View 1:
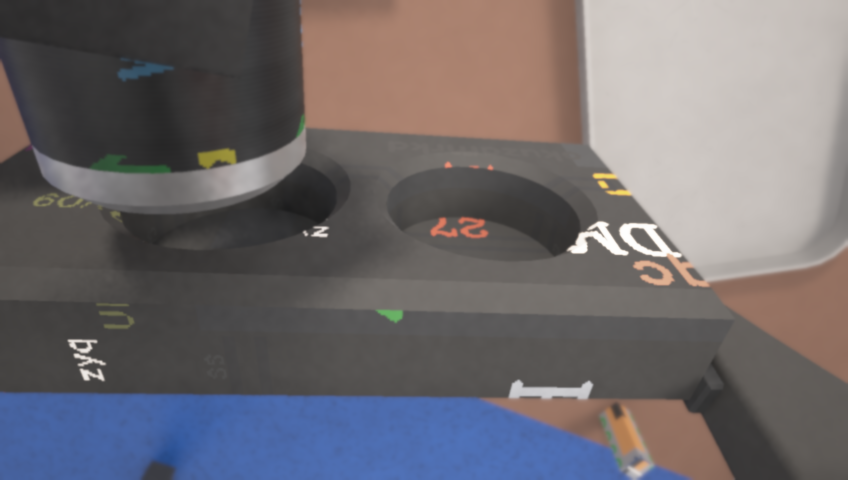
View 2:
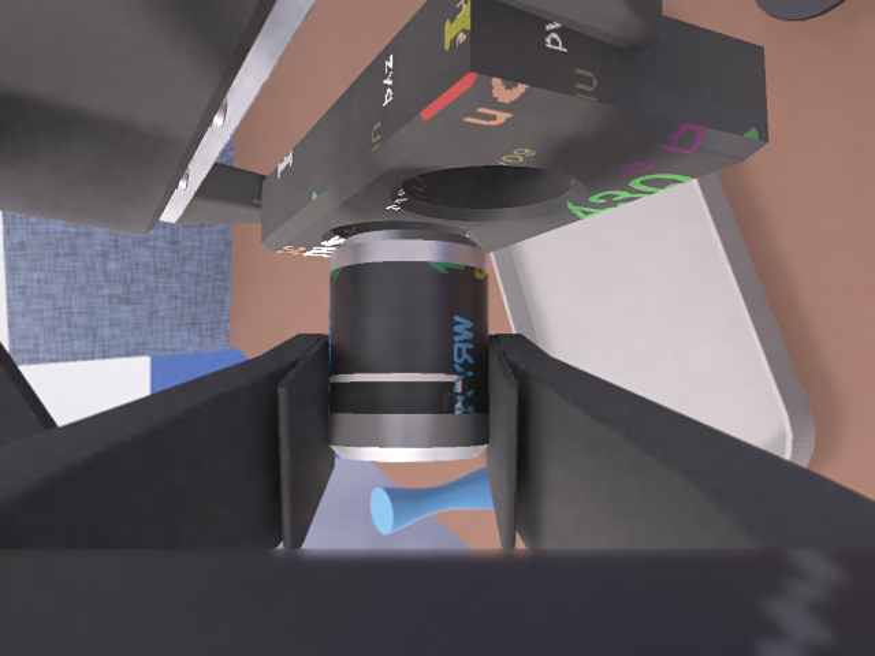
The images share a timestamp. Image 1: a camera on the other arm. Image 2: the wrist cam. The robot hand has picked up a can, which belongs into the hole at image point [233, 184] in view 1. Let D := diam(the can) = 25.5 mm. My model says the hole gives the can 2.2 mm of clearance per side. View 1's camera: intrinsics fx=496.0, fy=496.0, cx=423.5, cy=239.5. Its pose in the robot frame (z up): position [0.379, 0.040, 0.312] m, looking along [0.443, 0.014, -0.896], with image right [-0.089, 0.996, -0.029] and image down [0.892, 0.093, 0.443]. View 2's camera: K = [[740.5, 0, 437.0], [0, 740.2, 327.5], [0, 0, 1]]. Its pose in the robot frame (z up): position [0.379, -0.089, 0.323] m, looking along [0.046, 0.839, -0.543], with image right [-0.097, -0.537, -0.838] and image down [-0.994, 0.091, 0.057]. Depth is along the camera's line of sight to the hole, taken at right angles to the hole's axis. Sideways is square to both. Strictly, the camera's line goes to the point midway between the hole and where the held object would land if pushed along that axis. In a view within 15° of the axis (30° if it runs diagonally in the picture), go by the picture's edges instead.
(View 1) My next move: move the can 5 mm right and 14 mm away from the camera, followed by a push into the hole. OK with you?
Yes. It's already straight, so go ahead.
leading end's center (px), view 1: (187, 164)
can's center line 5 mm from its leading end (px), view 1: (179, 120)
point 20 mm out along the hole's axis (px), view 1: (213, 39)
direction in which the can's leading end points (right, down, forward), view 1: [-0.09, 0.84, 0.54]
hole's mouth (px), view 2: (487, 197)
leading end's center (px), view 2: (409, 244)
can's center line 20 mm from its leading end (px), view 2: (409, 367)
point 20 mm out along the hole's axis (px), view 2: (488, 311)
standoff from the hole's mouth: 10 mm
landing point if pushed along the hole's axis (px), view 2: (409, 185)
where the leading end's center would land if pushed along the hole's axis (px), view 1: (201, 240)
